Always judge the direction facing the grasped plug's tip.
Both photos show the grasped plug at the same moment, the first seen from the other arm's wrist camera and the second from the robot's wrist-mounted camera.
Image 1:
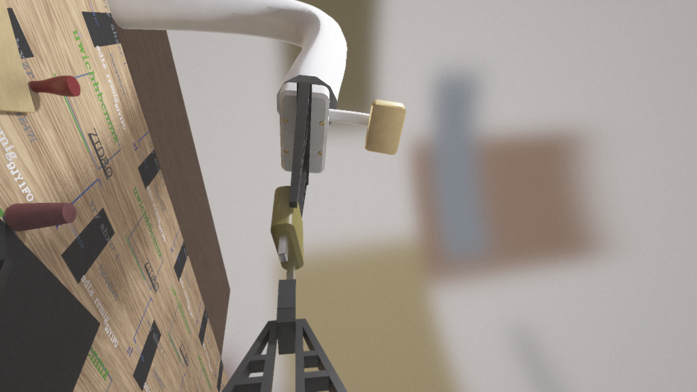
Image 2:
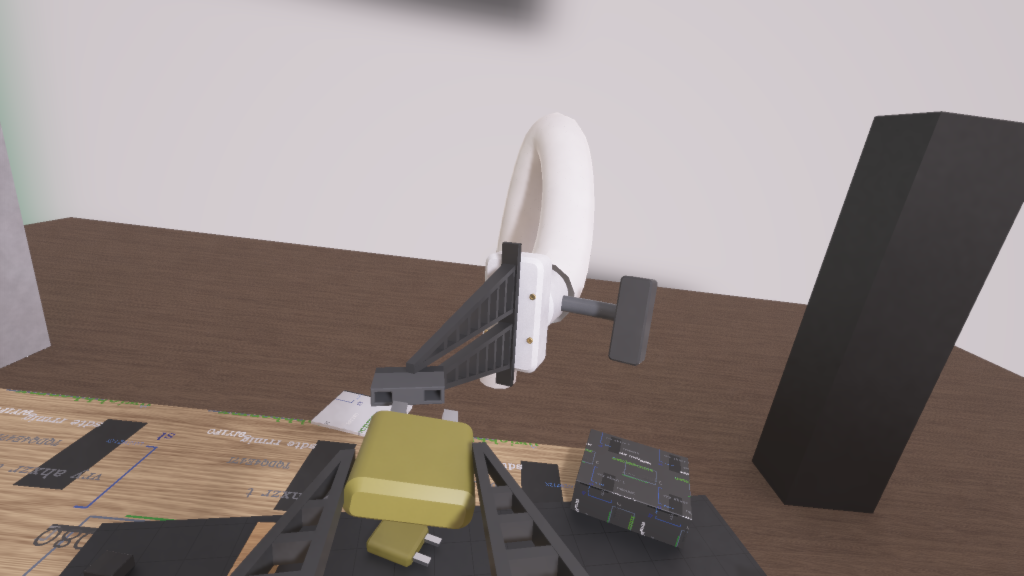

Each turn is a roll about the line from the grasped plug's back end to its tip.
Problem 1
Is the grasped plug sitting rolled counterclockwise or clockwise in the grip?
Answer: Counterclockwise
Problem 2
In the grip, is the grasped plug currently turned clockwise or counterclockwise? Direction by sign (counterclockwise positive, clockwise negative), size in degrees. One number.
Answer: +10.8
